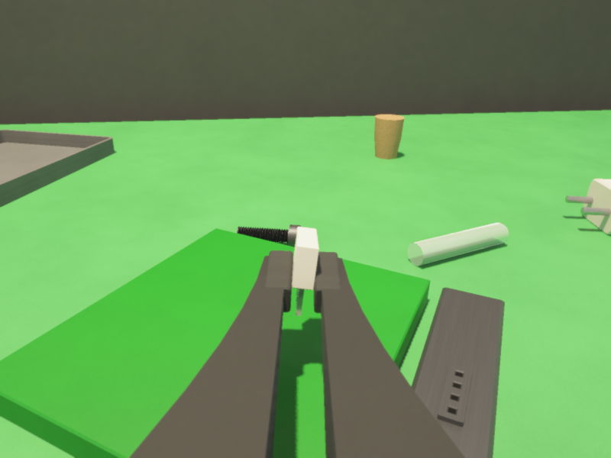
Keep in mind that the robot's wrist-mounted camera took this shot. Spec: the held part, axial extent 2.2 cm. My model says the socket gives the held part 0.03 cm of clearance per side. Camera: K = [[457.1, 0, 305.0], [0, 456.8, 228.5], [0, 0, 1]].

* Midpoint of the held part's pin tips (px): (298, 304)
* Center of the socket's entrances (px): (455, 390)
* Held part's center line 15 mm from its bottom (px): (304, 258)
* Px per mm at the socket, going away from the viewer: 2.6
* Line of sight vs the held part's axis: 66°
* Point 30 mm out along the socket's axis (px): (475, 300)
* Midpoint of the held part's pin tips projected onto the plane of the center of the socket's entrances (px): (297, 337)

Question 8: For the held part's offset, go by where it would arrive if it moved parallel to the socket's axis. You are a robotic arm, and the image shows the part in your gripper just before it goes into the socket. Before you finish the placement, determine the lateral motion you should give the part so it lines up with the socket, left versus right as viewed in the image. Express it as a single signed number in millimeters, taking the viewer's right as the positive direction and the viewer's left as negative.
+48 mm

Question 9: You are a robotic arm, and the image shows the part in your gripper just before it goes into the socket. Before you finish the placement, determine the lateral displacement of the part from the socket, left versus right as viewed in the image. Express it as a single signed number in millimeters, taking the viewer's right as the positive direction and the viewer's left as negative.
-48 mm

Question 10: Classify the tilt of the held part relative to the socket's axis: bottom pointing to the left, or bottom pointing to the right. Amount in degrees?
Left, 4°

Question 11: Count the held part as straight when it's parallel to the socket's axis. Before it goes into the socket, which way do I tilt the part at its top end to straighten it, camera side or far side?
Camera side

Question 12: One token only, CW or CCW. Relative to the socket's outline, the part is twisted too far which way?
CCW

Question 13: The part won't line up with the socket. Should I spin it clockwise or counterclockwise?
Spin it 24° clockwise.

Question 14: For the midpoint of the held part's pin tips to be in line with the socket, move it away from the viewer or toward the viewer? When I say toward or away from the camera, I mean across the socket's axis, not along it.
Toward

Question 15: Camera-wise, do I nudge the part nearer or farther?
nearer
